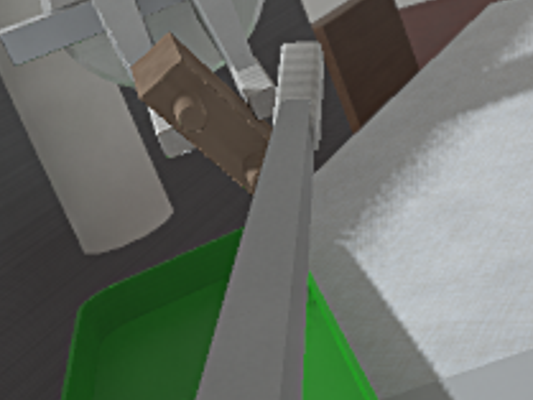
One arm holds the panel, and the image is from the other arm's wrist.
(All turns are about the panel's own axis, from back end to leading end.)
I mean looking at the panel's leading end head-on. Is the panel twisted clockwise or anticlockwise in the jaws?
Anticlockwise

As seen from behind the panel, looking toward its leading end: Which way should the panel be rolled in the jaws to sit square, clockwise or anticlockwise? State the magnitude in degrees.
Anticlockwise, 23°

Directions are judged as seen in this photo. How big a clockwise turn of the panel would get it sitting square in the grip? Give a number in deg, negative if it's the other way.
23

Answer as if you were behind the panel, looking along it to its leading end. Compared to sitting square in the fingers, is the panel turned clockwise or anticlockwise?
Clockwise
